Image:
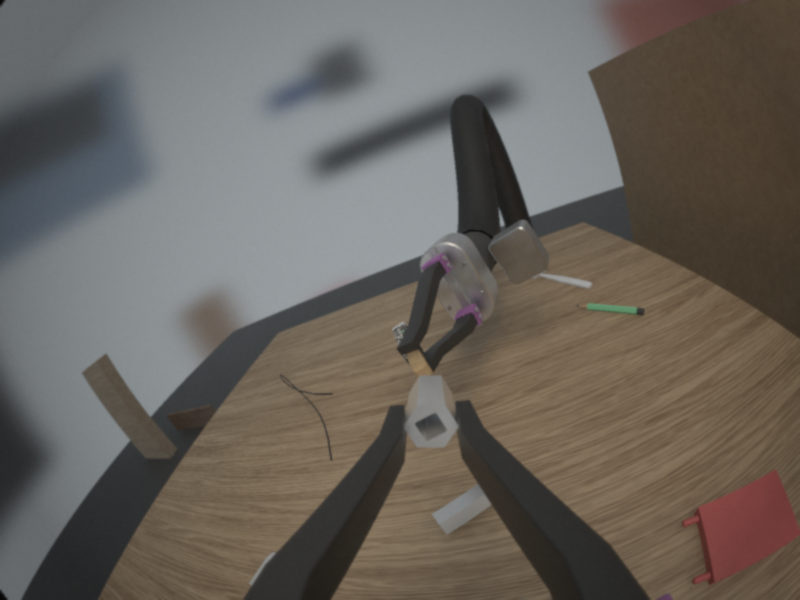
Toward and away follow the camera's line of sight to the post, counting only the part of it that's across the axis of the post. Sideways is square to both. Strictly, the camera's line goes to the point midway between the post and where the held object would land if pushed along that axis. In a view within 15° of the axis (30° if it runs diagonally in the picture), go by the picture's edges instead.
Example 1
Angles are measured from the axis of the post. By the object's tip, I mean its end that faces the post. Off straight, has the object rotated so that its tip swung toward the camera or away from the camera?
Away from the camera

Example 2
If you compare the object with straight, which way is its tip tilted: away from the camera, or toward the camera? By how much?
Away from the camera, 9.2 degrees

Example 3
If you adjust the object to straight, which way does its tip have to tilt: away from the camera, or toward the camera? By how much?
Toward the camera, 9.2 degrees

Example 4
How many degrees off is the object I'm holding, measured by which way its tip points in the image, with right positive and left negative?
8.4°

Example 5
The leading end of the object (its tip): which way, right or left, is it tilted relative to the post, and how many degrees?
Right, 8.4°

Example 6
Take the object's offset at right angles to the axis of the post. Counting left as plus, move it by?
-1.7 mm

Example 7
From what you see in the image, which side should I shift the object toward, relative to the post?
The right
